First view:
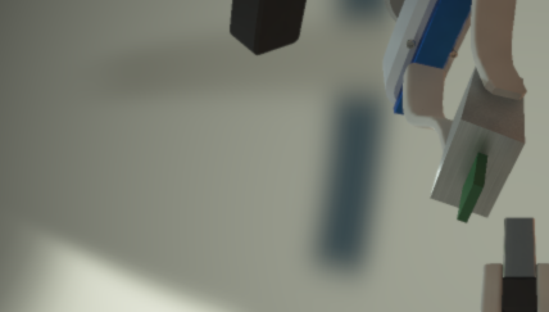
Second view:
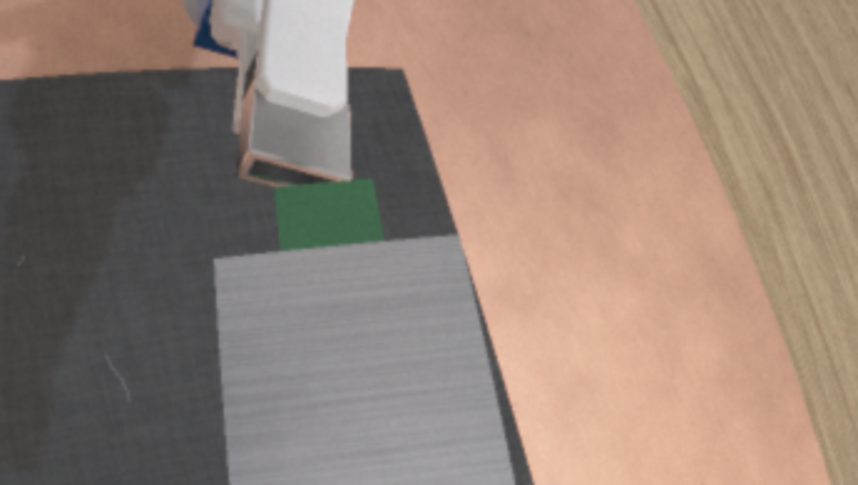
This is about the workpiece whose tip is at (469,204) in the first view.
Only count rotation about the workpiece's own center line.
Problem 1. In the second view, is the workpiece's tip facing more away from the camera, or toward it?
Away

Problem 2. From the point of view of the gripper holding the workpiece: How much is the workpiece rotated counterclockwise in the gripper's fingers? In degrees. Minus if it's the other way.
-3
